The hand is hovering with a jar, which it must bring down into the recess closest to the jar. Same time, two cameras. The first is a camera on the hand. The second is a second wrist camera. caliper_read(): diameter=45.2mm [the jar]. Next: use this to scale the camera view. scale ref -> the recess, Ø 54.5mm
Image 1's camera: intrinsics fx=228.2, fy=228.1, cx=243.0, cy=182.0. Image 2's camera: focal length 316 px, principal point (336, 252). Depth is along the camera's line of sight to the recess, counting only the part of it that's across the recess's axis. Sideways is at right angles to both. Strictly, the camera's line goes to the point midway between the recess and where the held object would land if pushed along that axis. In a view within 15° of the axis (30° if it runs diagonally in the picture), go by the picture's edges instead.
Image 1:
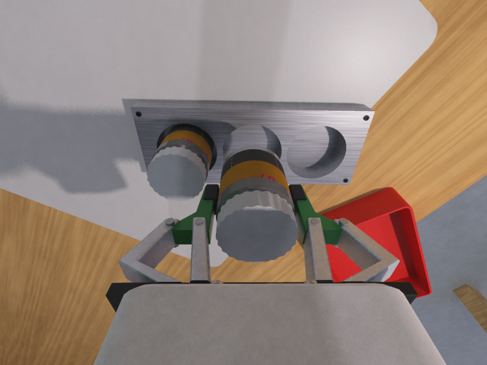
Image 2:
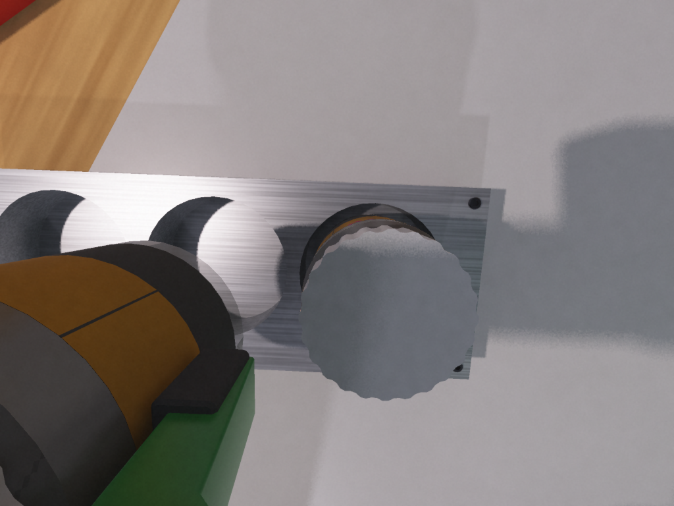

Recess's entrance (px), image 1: (252, 153)
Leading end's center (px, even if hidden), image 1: (252, 171)
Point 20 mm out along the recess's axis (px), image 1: (252, 164)
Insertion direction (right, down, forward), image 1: [-0.01, -0.57, 0.82]
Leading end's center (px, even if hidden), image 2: (156, 328)
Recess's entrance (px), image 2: (215, 269)
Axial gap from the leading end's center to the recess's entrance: 42.3 mm
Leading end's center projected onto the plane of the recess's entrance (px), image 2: (220, 285)
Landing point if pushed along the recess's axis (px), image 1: (250, 147)
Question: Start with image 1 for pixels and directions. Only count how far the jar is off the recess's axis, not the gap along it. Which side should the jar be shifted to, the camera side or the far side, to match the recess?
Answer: The far side, 6.4 mm.
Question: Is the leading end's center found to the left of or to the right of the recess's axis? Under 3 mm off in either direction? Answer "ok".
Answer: ok
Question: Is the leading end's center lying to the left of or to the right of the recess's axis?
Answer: Left
